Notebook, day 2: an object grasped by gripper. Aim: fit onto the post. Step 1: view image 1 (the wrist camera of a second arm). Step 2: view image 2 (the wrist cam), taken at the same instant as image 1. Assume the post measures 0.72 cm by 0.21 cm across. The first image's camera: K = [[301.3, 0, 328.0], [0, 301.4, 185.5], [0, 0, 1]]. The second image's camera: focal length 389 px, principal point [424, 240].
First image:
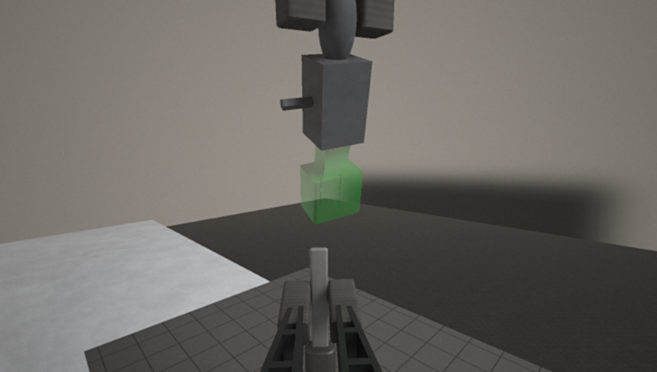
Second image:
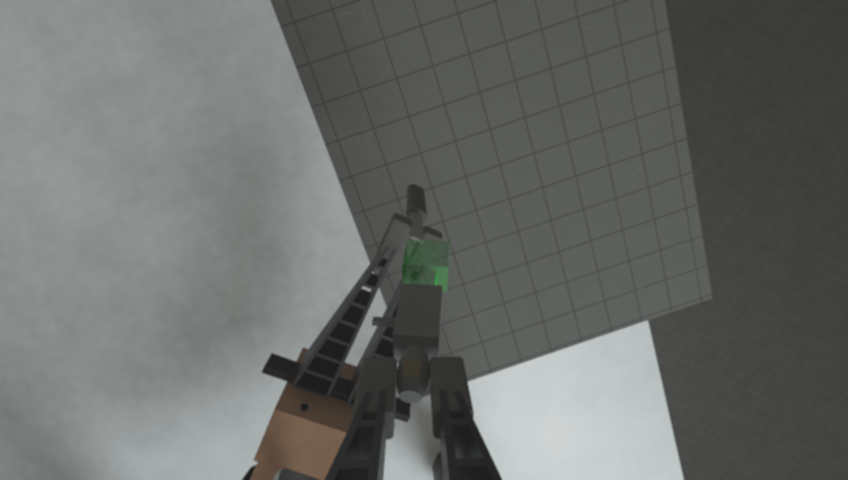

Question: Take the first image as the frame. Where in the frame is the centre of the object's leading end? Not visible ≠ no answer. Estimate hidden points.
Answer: [329, 208]
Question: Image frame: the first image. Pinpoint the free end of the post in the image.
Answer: [318, 248]
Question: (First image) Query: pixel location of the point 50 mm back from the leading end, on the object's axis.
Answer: [335, 74]
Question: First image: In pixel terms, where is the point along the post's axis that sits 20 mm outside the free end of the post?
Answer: [317, 199]
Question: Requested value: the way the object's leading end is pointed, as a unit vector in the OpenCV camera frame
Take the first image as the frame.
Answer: [-0.03, 0.84, 0.54]
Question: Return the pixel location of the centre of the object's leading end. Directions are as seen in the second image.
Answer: [428, 252]
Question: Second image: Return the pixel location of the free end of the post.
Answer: [417, 239]
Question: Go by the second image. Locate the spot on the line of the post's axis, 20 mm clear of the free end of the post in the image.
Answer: [417, 254]
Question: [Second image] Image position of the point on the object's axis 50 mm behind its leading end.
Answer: [417, 340]
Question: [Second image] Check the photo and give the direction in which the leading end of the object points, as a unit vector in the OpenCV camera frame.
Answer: [0.08, -0.59, 0.81]
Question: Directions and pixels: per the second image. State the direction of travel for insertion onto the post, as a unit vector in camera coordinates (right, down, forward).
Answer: [-0.03, -0.32, 0.95]
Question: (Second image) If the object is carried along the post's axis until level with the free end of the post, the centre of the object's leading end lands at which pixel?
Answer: [426, 241]
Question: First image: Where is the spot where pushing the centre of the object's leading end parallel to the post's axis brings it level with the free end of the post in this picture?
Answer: [329, 246]
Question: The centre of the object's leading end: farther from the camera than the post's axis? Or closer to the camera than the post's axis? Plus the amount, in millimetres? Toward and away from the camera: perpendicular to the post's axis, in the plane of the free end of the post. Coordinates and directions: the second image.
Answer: farther, 1.0 mm
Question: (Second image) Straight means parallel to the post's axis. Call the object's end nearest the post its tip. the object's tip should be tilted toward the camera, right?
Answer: no
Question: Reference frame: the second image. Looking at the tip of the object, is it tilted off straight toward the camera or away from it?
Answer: Toward
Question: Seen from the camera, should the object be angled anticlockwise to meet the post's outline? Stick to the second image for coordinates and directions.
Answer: No
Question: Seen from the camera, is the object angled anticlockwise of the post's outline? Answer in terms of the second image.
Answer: Yes
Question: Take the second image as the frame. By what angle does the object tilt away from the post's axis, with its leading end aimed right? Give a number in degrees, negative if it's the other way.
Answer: 7
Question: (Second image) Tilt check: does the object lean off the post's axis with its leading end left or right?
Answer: right
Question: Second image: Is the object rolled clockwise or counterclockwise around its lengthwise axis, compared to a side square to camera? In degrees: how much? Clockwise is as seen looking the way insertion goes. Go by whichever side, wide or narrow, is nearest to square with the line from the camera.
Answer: counterclockwise, 5°
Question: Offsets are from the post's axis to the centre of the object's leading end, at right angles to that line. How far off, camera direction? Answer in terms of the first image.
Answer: 1.3 mm too far from the camera.
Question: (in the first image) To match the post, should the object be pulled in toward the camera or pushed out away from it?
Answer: Pulled in
